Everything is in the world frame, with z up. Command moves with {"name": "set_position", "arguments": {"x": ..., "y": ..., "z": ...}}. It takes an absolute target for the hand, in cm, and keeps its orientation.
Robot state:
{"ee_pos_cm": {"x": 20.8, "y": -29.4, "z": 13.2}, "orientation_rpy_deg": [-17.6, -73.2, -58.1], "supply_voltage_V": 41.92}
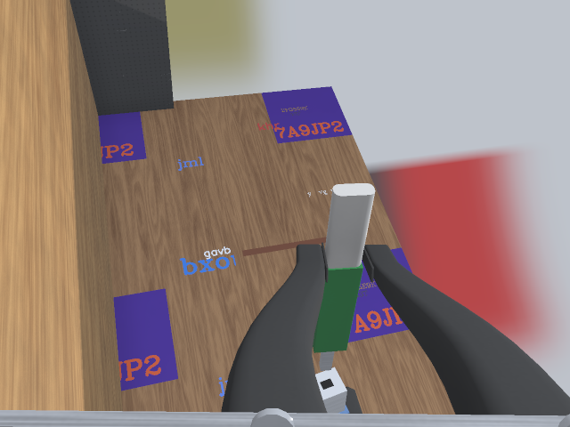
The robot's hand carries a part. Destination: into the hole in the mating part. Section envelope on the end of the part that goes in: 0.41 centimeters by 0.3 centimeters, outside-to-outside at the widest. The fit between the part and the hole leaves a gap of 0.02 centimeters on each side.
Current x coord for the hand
20.8 cm
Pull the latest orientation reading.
[-17.6, -73.2, -58.1]
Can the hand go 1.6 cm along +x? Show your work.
Now at {"x": 20.8, "y": -29.4, "z": 13.2}
Move by {"x": 1.6, "y": 0.0, "z": 0.0}
x: 20.8 + 1.6 = 22.4
y: -29.4 + 0.0 = -29.4
z: 13.2 + 0.0 = 13.2
Final answer: {"name": "set_position", "arguments": {"x": 22.4, "y": -29.4, "z": 13.2}}
